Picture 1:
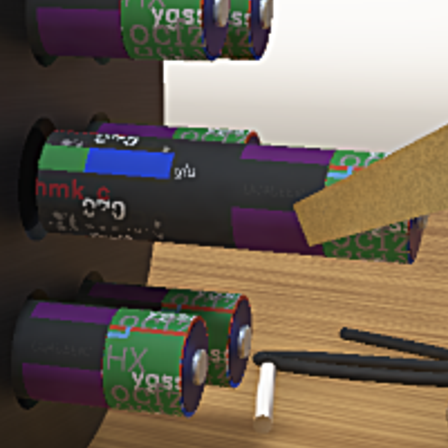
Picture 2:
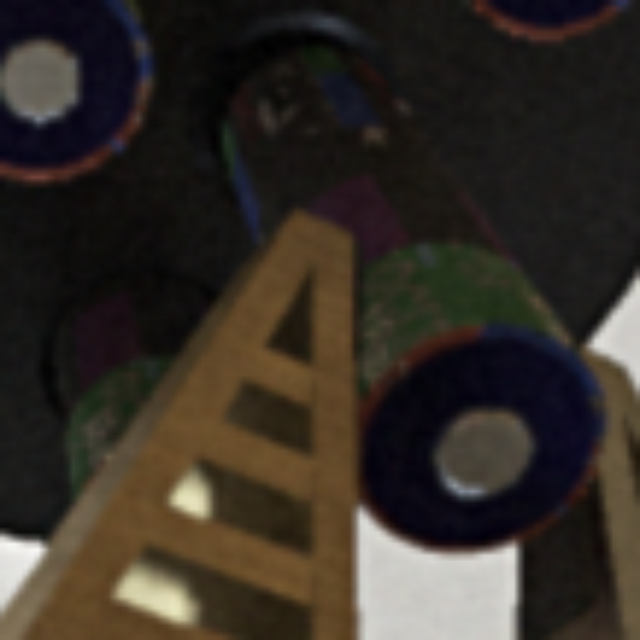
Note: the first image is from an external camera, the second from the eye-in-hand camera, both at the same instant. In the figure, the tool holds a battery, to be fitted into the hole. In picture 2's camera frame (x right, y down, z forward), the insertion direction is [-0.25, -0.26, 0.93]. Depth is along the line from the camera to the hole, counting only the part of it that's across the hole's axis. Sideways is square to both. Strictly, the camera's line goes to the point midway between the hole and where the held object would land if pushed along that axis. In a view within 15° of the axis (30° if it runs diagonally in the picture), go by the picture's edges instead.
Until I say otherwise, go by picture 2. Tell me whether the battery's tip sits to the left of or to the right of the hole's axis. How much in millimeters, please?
0.8 mm right
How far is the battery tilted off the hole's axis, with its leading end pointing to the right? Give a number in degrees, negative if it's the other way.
0
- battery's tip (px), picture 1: (52, 181)
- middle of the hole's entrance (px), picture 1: (40, 179)
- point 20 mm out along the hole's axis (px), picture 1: (146, 186)
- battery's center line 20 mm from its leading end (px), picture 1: (159, 189)
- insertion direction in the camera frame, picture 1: [-0.92, -0.11, 0.38]
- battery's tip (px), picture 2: (313, 133)
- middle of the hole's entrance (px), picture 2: (296, 119)
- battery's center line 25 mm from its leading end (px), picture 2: (362, 226)
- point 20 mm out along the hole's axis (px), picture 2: (335, 193)
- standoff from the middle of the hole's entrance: 2.7 mm
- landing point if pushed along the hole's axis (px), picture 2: (308, 124)
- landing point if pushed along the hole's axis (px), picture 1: (38, 180)
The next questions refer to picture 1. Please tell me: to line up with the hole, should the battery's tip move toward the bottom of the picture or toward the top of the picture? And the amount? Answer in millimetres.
0.2 mm up
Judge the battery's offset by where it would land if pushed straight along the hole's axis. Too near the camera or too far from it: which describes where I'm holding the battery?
Too near the camera.
